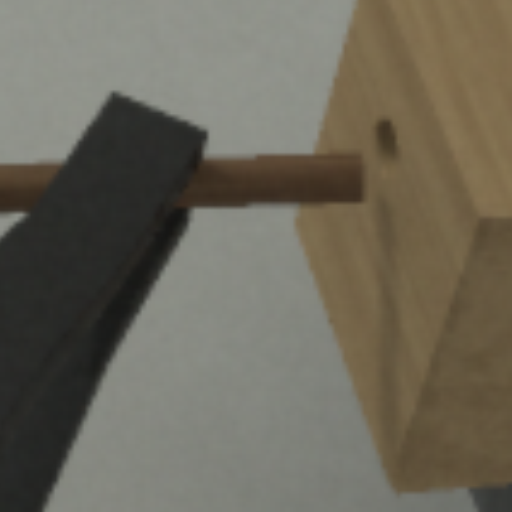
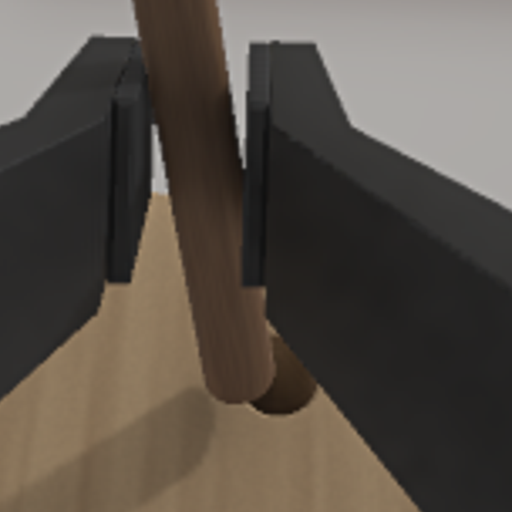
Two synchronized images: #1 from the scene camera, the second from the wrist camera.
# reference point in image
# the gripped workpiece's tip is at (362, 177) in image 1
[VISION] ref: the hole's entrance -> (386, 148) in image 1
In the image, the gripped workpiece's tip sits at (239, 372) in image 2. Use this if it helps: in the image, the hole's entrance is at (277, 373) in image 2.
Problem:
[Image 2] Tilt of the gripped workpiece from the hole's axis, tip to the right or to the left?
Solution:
right
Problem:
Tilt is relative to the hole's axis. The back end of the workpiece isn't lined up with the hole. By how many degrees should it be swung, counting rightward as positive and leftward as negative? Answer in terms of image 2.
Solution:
+10°
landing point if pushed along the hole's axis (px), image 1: (383, 175)
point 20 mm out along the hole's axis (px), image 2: (287, 277)
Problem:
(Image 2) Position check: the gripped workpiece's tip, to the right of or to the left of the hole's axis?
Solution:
left
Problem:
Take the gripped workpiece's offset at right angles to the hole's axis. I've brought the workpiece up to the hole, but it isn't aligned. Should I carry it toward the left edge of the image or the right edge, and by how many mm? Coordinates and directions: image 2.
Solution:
The right edge, 4 mm
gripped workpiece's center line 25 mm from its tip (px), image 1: (198, 182)
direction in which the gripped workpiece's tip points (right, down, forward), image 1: [0.99, -0.05, -0.15]
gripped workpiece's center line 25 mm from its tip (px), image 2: (210, 206)
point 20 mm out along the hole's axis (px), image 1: (260, 158)
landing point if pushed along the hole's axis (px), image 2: (238, 388)
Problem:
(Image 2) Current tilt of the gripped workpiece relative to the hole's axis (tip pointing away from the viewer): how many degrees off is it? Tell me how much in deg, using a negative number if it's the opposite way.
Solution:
-11
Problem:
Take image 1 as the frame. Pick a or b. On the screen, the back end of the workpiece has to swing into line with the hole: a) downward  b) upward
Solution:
a
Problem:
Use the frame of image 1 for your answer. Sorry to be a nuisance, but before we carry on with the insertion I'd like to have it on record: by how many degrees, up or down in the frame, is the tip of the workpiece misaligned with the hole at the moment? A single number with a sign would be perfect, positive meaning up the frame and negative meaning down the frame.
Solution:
-3°
